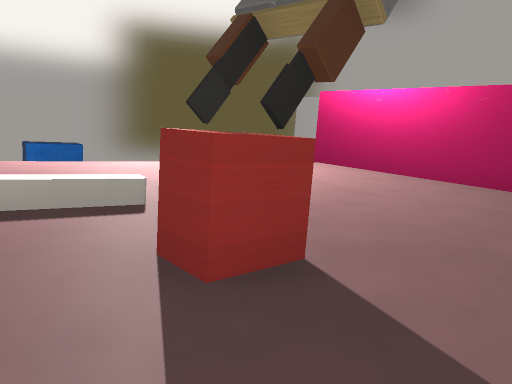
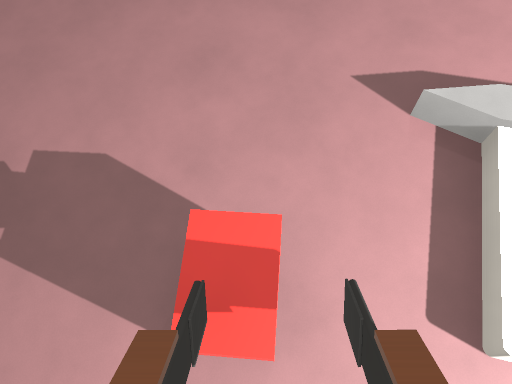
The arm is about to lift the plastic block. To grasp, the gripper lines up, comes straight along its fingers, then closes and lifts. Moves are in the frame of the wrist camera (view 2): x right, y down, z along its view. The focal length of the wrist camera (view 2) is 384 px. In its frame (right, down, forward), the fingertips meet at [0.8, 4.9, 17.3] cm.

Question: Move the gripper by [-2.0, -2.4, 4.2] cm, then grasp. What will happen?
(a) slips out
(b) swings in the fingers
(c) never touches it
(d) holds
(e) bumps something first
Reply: d

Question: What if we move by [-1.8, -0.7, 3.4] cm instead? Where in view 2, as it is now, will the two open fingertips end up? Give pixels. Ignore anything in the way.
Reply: [180, 269] and [294, 268]

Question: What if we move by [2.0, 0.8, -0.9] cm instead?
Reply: [251, 324] and [397, 324]

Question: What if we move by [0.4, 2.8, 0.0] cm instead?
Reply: [214, 363] and [352, 363]
